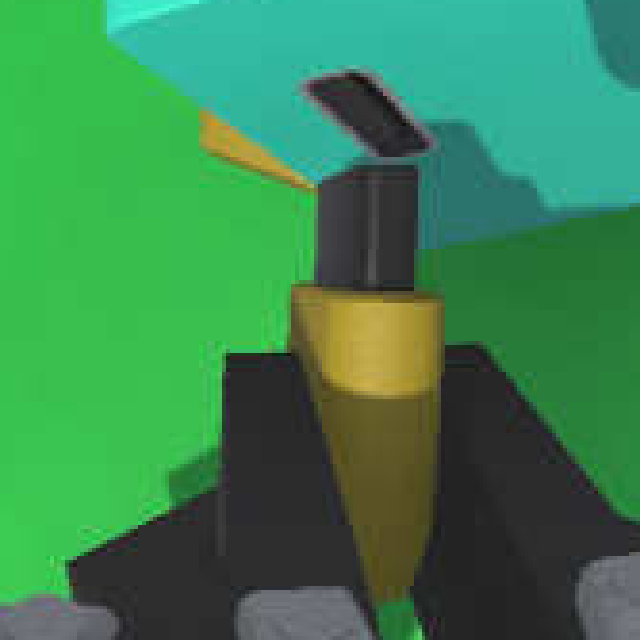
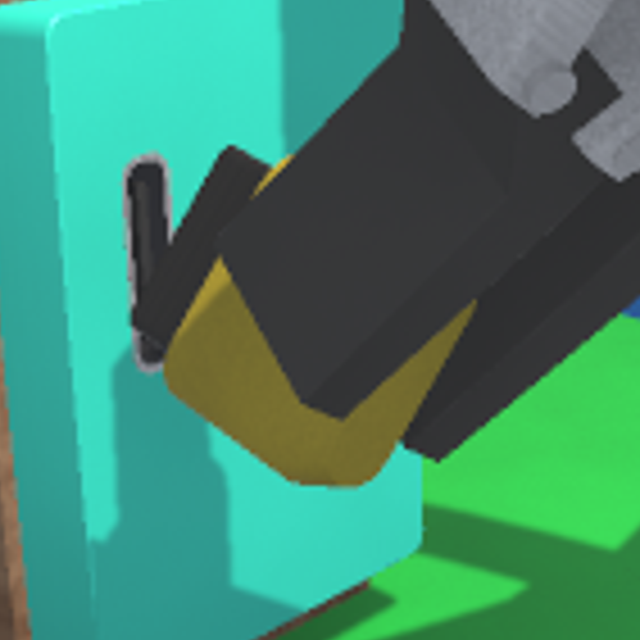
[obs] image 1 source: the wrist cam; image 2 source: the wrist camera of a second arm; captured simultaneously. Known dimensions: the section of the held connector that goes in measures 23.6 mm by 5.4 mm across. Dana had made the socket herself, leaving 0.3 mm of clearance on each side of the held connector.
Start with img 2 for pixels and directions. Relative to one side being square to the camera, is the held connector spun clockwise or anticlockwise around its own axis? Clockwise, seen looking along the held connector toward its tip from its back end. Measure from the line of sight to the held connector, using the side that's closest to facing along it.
Anticlockwise

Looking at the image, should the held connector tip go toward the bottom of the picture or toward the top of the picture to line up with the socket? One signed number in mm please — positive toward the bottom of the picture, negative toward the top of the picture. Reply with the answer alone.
+3.5

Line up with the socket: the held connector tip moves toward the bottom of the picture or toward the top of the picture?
Down

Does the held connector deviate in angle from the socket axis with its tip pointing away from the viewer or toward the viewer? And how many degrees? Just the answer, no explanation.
7° away

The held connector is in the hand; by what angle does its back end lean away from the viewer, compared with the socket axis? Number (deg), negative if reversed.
-7

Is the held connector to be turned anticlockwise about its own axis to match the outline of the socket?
Yes

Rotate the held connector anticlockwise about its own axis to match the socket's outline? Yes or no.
Yes

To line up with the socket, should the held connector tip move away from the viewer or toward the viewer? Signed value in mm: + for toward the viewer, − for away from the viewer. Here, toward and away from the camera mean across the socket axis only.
-1.9

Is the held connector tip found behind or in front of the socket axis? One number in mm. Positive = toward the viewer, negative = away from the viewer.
+1.9

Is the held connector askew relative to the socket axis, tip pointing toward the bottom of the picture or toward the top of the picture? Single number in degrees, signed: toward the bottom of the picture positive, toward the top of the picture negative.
-15

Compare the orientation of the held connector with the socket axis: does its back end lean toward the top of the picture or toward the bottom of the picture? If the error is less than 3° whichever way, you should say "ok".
Down

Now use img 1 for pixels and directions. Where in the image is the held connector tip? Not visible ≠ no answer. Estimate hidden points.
(363, 174)

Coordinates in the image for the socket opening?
(374, 119)

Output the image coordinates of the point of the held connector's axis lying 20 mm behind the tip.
(355, 383)

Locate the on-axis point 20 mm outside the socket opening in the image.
(394, 314)

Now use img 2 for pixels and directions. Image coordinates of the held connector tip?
(189, 239)

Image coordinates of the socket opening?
(151, 264)

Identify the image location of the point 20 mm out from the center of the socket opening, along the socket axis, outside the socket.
(280, 289)

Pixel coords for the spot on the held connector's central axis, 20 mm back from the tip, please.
(296, 308)

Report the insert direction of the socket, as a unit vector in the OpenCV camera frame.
[-0.74, -0.13, 0.66]

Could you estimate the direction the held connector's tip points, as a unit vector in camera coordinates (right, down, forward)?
[-0.59, -0.36, 0.72]

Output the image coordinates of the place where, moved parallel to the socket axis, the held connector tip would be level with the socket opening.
(146, 231)

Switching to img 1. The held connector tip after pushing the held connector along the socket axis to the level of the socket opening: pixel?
(356, 107)
